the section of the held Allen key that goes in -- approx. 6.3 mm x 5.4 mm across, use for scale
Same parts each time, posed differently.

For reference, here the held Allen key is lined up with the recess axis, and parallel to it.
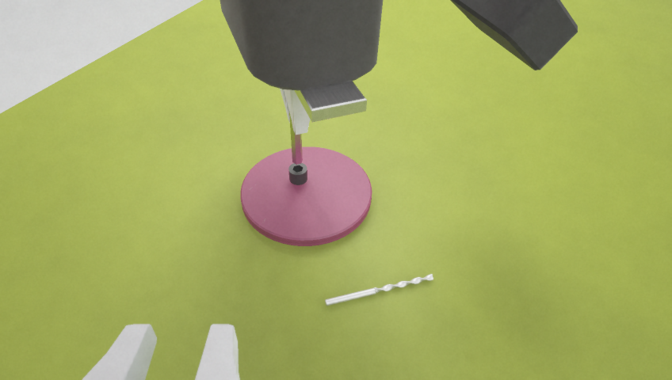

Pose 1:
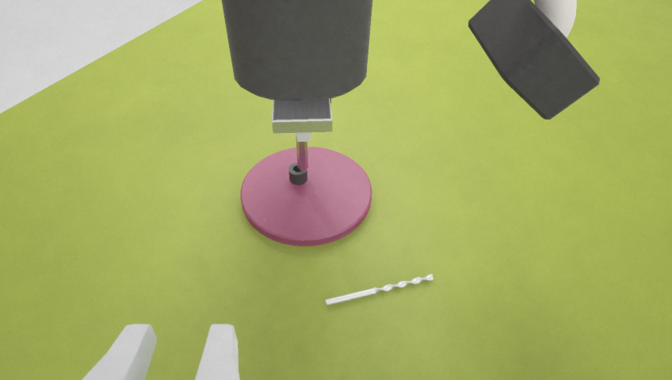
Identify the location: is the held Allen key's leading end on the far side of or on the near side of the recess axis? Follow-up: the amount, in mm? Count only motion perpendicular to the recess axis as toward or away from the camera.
3 mm to the near side
